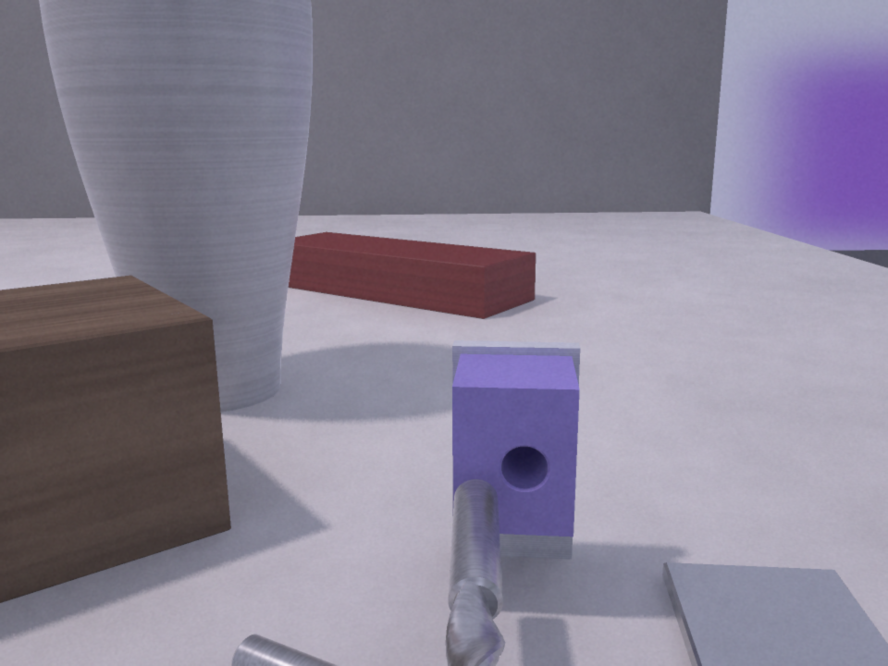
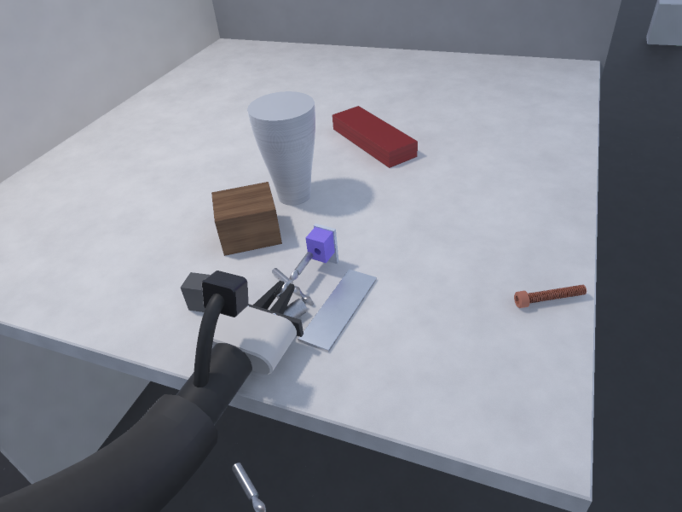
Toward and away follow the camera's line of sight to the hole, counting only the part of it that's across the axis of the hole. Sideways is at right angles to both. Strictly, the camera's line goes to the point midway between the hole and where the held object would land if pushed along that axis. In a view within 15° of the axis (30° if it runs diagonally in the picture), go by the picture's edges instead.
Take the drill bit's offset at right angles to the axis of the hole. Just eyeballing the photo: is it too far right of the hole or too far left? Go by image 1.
It's too far left.
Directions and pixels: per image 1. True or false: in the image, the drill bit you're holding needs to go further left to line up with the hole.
False
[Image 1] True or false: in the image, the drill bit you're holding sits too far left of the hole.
True
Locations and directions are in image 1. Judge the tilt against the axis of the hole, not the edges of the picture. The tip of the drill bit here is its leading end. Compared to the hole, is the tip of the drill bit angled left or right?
Left.
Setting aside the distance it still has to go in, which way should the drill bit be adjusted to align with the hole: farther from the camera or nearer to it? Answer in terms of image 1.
Nearer
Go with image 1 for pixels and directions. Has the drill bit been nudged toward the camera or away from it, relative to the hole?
Away from it
